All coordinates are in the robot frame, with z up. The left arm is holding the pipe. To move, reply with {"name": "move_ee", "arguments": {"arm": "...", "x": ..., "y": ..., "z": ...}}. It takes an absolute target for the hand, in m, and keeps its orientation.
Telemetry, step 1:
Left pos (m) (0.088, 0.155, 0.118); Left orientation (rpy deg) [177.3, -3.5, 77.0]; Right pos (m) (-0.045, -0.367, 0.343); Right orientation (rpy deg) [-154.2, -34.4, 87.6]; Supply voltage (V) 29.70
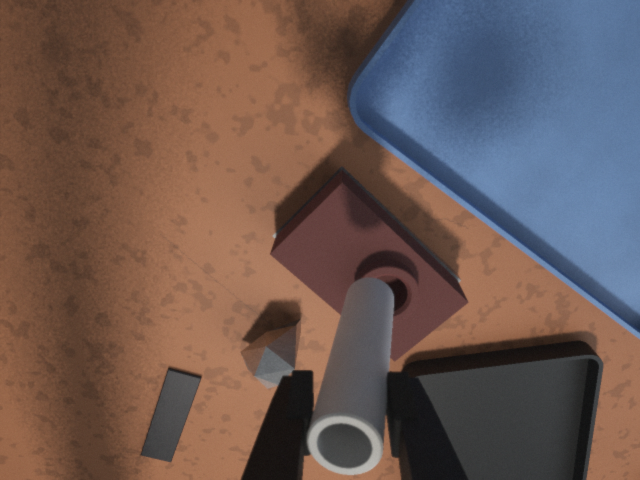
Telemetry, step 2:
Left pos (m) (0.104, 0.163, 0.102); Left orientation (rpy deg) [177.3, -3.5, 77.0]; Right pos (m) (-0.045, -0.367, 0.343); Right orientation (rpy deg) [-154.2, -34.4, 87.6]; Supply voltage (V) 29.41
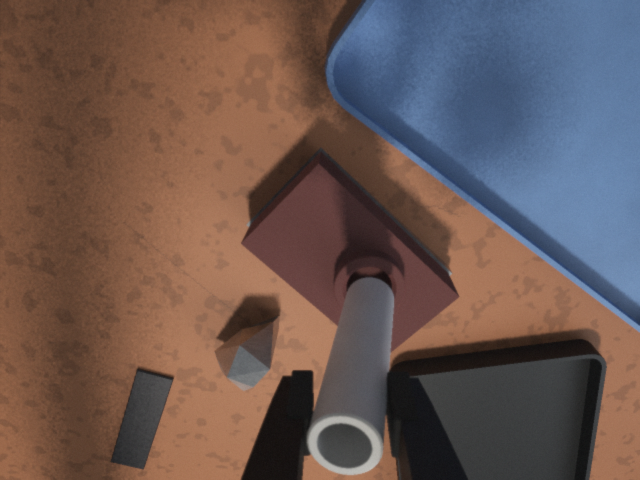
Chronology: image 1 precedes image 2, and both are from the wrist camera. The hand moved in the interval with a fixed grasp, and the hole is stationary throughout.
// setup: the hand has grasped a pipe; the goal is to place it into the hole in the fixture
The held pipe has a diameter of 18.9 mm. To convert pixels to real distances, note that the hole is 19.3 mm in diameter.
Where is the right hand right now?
(-0.045, -0.367, 0.343)
